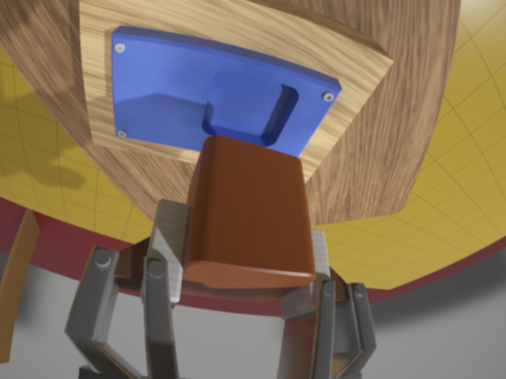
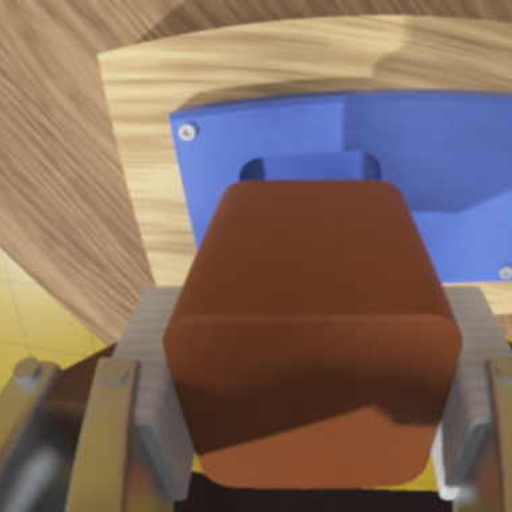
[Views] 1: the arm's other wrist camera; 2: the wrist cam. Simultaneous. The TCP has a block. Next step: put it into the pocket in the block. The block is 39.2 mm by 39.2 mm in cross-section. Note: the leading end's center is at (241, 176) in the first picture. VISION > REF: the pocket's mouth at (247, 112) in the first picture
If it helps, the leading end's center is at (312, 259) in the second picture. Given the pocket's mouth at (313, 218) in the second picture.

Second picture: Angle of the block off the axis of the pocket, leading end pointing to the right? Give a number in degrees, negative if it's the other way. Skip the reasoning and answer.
0.0
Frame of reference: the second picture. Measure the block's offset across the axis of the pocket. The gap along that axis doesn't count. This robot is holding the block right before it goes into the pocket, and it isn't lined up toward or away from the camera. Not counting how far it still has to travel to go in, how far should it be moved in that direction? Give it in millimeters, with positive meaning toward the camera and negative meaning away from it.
-6.4 mm
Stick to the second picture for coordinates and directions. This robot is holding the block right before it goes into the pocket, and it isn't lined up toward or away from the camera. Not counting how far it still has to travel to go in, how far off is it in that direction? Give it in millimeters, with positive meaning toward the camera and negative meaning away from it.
+6.4 mm
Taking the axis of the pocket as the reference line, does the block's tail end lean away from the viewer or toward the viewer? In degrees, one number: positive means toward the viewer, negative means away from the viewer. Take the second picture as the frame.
0.0
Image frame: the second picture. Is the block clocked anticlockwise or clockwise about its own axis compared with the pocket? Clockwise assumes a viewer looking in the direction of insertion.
clockwise
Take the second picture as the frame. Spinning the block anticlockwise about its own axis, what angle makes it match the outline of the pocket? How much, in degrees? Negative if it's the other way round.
4.0
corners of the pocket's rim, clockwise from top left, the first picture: (216, 66), (303, 90), (272, 149), (199, 133)
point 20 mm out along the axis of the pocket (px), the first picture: (247, 139)
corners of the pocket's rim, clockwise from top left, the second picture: (236, 160), (380, 150), (380, 271), (255, 279)
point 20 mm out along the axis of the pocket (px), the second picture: (313, 250)
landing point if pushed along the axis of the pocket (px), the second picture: (312, 198)
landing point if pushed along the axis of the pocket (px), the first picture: (244, 121)
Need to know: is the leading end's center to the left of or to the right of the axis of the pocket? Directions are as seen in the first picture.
left
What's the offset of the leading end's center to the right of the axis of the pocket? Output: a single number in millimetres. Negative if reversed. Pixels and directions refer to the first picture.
-1.8
